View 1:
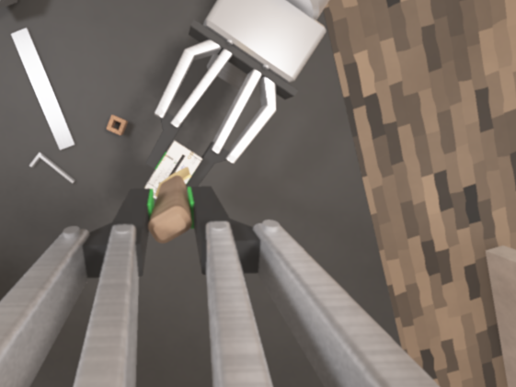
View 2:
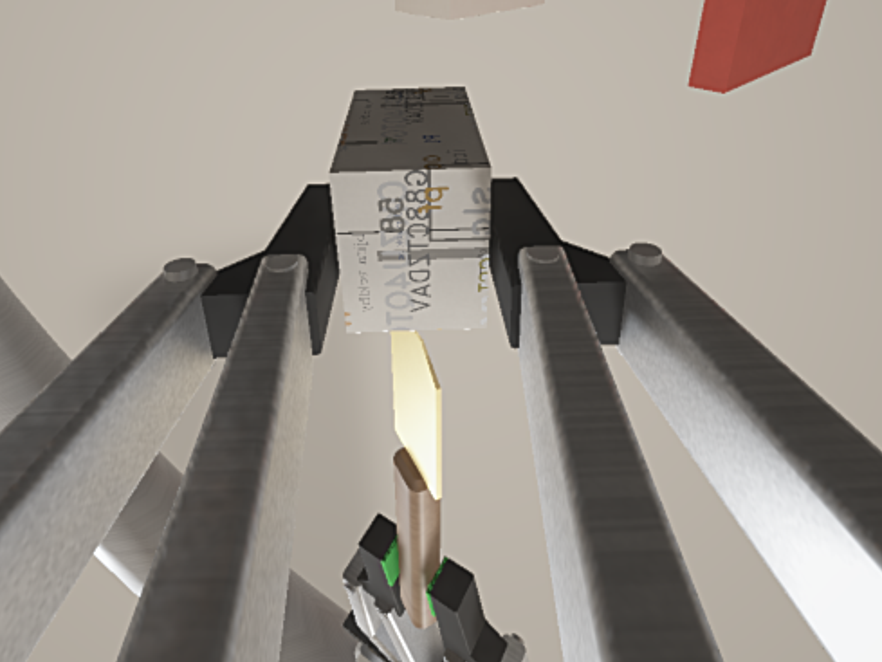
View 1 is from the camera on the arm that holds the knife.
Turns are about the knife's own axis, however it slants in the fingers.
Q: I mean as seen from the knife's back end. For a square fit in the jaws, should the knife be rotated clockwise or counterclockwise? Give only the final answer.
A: Clockwise

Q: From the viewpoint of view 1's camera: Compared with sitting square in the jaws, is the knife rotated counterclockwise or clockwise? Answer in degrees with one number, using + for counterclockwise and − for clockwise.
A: 29

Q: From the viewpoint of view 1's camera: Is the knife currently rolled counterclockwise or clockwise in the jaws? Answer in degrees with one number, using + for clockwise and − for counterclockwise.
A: -29
